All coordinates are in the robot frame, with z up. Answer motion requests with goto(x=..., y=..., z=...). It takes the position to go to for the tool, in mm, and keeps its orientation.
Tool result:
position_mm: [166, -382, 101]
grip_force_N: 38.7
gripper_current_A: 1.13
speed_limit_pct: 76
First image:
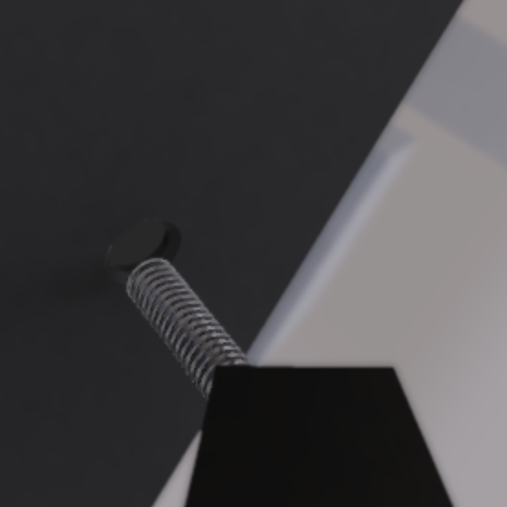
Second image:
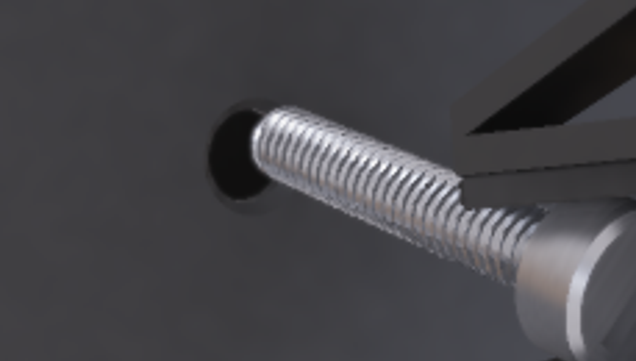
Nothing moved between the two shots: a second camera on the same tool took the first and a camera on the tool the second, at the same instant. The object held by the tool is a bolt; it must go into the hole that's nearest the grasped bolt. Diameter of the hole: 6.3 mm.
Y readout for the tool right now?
-382 mm
